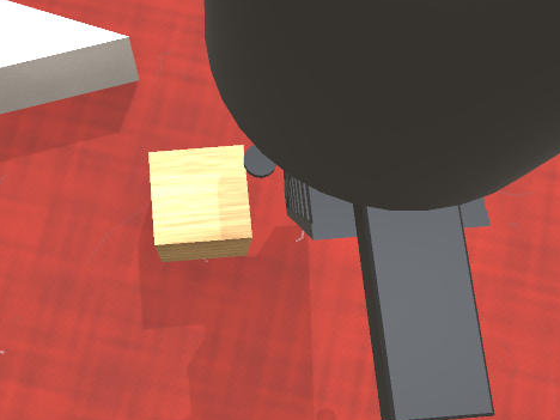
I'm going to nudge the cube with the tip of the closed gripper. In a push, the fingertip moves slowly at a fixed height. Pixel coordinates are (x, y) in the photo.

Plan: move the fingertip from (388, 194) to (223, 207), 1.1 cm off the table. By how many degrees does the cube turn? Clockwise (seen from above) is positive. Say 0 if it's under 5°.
0
